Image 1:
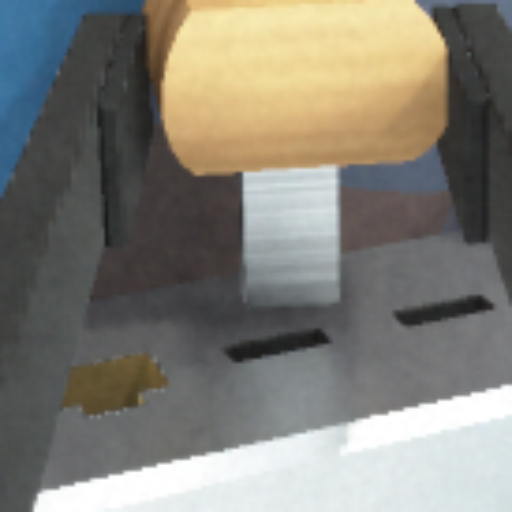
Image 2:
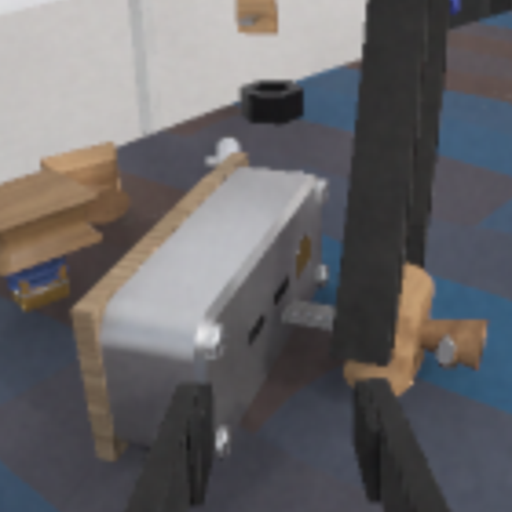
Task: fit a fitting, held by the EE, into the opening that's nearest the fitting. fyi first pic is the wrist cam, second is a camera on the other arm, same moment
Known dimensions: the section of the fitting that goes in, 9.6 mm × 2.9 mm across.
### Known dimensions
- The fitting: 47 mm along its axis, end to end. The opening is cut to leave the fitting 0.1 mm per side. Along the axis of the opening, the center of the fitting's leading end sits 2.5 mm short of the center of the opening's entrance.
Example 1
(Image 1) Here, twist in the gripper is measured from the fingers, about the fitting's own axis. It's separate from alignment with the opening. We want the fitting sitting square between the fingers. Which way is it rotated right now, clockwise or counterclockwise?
Right now it's rotated counterclockwise, by 9.1°.
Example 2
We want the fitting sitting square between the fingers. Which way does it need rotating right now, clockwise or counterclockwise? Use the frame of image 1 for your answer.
It needs rotating clockwise, by 9.1°.
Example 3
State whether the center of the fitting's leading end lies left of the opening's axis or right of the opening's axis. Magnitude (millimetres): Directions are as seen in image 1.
1.5 mm right
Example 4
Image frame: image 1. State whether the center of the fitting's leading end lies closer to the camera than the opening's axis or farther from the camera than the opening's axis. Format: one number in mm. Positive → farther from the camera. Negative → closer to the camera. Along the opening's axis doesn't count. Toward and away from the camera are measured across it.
4.4
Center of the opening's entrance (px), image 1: (277, 344)
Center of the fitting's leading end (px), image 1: (290, 300)
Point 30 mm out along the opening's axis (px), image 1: (268, 50)
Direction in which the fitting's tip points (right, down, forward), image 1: [0.04, 0.98, 0.21]
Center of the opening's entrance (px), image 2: (281, 290)
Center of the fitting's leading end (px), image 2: (288, 310)
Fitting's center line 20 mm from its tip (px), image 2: (368, 324)
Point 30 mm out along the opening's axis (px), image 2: (403, 308)
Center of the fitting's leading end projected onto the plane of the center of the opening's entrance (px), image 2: (278, 308)
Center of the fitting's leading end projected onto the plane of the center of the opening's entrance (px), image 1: (291, 324)
